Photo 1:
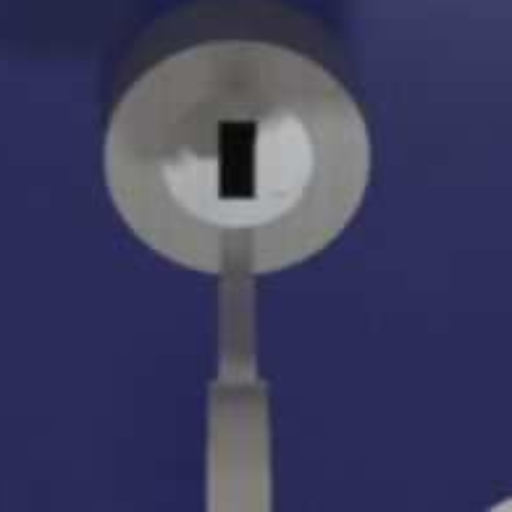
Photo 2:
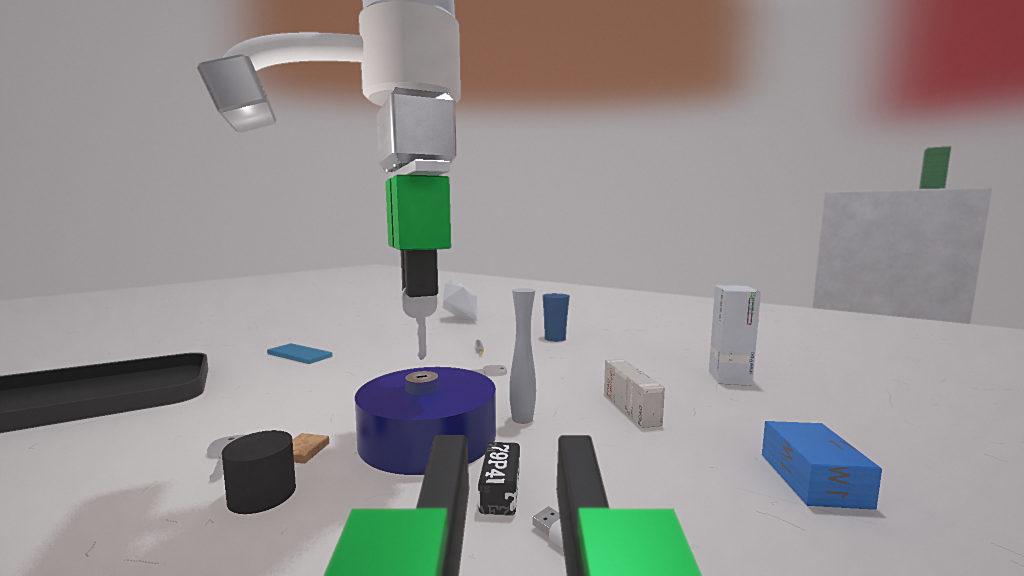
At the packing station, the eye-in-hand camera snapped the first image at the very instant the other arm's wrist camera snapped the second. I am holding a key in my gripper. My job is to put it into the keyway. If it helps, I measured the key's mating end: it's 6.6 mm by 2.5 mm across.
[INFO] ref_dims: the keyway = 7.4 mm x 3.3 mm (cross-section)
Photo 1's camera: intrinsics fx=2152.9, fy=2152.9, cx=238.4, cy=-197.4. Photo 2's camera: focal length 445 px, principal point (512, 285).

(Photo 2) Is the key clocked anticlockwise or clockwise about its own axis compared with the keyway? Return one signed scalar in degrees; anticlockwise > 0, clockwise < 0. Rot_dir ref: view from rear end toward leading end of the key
0
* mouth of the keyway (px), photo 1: (237, 160)
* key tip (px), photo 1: (236, 239)
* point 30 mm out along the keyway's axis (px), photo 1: (236, 372)
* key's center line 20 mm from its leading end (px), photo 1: (237, 392)
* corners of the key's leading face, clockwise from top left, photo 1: (220, 228), (253, 228), (252, 250), (220, 250)
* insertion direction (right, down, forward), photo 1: [0.00, -0.34, 0.94]
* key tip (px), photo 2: (421, 359)
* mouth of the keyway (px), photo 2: (421, 376)
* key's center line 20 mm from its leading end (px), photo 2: (420, 330)
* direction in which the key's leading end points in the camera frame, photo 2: [0.00, 0.99, 0.15]
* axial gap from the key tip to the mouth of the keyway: 1.24 cm
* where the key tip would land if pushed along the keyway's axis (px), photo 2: (421, 376)
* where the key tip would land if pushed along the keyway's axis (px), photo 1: (236, 160)
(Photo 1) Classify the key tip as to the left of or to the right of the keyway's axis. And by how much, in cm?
0.00 cm
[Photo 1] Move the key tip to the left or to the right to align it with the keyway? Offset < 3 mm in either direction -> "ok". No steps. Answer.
ok
